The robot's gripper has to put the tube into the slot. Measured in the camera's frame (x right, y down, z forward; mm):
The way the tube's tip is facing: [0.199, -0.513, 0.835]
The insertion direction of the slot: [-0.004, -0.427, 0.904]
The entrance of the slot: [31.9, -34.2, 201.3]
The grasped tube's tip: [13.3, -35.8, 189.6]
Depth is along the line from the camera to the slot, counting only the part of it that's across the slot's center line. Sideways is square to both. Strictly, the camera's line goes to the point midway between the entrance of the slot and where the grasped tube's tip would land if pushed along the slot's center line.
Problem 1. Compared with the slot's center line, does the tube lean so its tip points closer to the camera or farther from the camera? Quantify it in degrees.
1° closer
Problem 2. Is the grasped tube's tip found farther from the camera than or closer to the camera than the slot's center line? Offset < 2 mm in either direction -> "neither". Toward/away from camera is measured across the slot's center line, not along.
closer
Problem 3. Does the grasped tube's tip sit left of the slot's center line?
yes
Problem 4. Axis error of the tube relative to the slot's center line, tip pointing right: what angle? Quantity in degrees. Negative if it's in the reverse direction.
13
